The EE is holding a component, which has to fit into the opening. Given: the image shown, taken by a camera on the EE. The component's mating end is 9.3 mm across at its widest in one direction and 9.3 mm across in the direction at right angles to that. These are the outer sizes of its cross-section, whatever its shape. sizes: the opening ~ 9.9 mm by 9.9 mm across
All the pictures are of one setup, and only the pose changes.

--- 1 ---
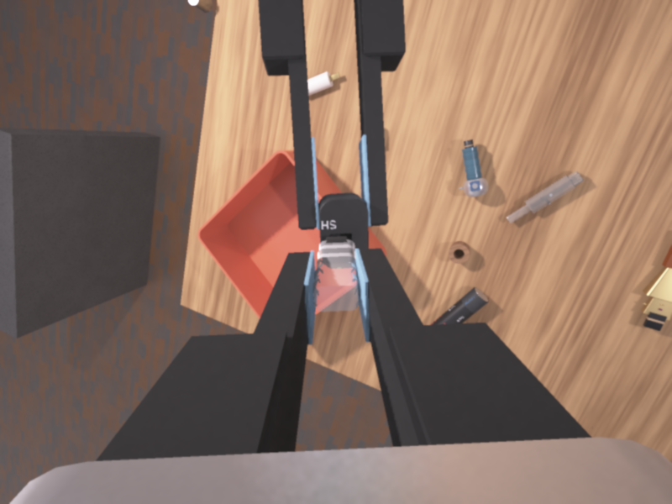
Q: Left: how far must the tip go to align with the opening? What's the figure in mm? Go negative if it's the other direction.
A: -2.0

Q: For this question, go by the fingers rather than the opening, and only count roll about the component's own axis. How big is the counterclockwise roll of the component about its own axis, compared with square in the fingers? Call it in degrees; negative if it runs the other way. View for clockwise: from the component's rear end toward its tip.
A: -0.1

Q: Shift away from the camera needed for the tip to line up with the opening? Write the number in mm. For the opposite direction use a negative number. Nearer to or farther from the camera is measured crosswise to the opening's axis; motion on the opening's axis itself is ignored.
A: 0.6

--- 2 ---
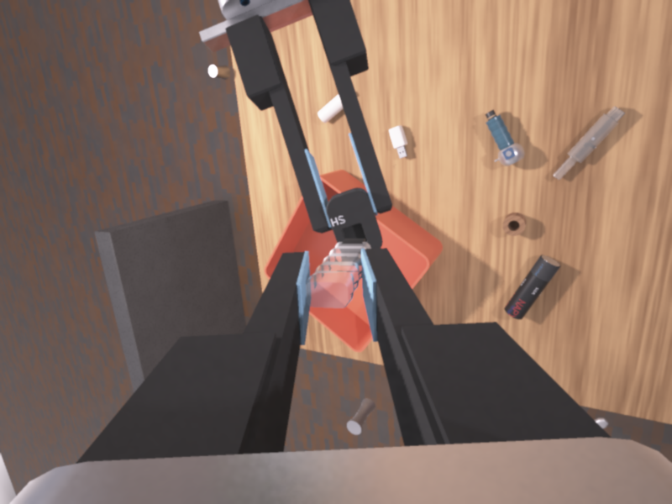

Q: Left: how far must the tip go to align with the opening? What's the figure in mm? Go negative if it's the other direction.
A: 0.7

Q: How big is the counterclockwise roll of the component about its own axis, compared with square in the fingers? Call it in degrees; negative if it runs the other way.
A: 0.3

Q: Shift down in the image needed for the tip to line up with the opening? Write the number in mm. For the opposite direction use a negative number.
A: -1.8

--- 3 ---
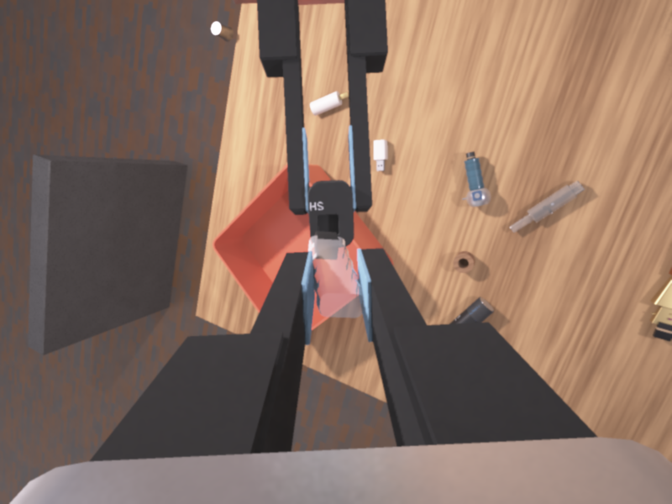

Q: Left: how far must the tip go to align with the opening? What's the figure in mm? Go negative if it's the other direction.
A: -1.3

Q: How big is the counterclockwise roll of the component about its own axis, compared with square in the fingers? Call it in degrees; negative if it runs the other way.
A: -8.6

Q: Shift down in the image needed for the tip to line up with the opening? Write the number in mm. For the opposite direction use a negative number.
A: -3.8

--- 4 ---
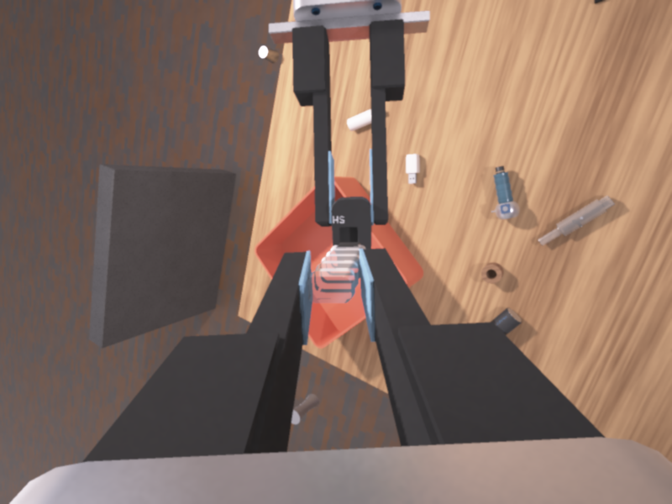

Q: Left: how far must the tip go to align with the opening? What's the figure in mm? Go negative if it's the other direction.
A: 3.6

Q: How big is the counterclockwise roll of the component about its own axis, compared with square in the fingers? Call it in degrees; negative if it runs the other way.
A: -0.1

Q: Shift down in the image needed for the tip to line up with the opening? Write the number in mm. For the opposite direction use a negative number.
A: 0.8

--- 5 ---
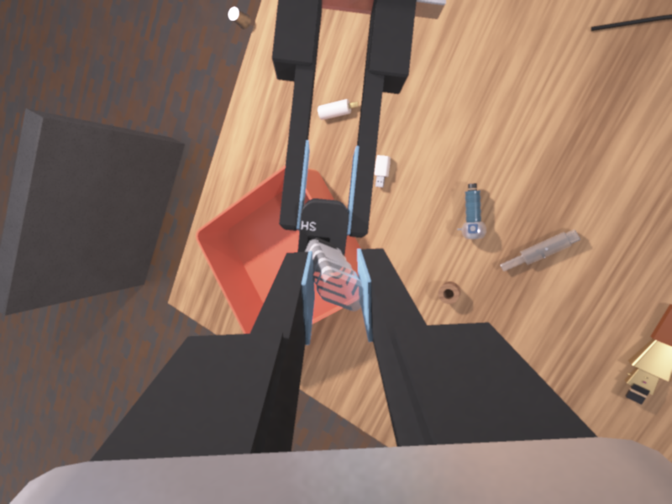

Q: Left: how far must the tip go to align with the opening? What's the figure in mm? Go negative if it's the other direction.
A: 1.5

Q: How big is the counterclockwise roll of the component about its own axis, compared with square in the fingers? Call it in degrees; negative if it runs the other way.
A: -26.9

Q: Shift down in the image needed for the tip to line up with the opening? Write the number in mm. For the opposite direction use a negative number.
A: -0.3

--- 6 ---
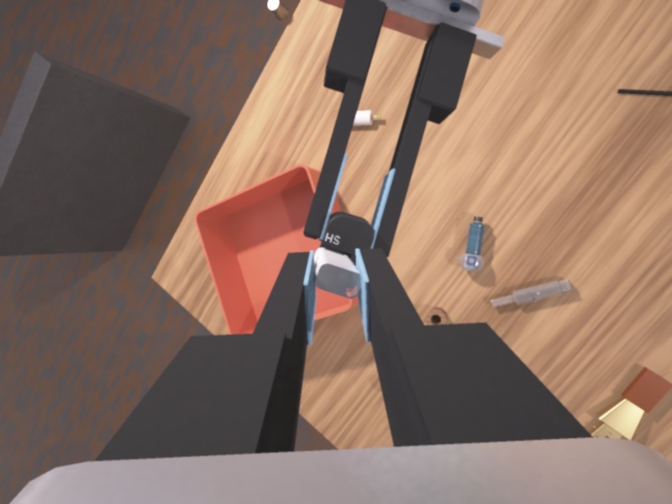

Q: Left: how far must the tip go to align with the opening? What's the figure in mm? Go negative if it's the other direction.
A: -3.3

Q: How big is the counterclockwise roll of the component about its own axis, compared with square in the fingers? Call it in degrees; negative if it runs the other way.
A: -21.3

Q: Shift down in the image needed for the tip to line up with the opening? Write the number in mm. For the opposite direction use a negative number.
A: 1.5

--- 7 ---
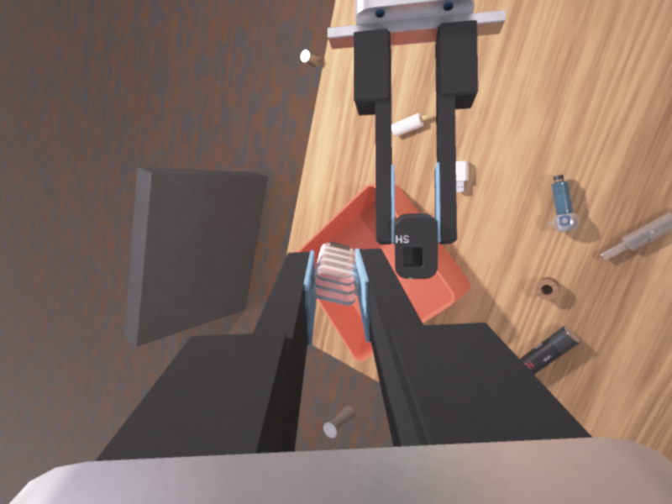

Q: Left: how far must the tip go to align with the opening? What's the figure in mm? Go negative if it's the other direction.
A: -33.7

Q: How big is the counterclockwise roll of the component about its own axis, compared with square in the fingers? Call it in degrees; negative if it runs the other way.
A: -15.9

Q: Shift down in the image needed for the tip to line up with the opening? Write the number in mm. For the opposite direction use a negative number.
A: 7.4

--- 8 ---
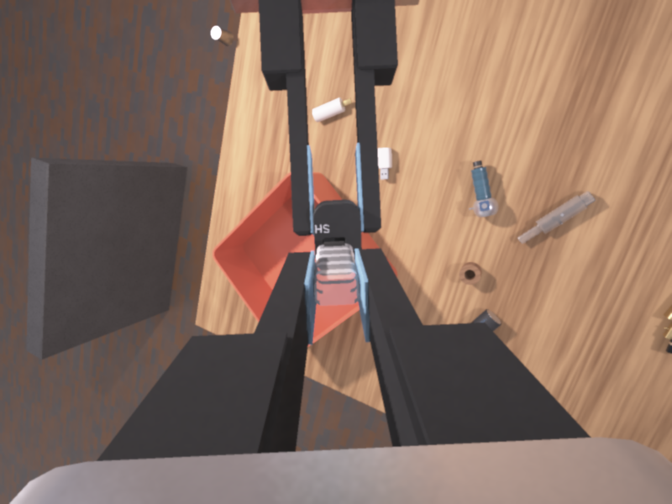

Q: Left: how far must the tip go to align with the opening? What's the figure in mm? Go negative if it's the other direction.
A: 0.0

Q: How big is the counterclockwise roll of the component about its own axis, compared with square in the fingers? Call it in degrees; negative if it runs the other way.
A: 0.0

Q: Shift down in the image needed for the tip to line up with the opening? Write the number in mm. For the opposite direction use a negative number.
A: 0.0
